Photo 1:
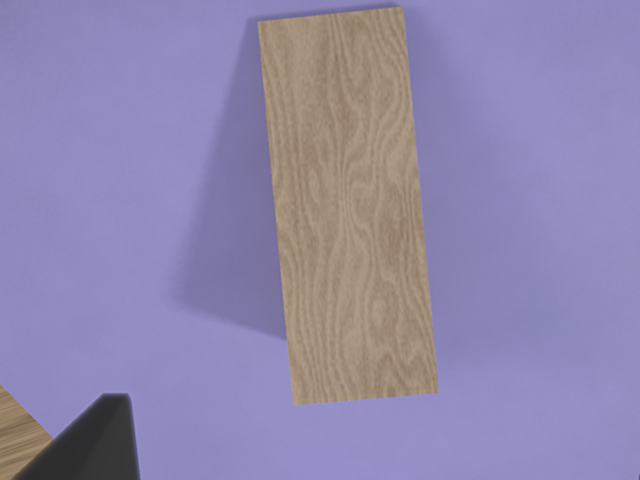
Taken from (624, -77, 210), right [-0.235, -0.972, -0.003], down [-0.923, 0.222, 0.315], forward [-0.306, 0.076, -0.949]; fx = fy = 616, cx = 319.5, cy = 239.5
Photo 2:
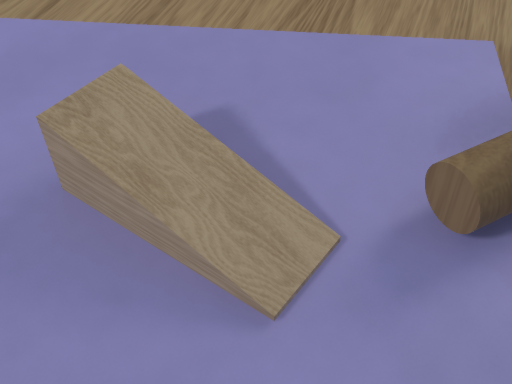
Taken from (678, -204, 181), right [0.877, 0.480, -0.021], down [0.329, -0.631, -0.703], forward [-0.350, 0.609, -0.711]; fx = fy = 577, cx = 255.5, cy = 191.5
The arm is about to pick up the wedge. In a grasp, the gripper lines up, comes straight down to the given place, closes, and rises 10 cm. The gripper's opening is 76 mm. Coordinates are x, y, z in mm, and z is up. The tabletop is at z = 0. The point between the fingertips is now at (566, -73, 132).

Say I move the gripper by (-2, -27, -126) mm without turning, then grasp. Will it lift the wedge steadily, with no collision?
No.

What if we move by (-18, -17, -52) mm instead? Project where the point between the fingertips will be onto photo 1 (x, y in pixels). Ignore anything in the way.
(453, 350)

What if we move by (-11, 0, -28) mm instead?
(386, 396)

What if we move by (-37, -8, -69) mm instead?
(418, 389)

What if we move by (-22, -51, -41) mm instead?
(622, 361)
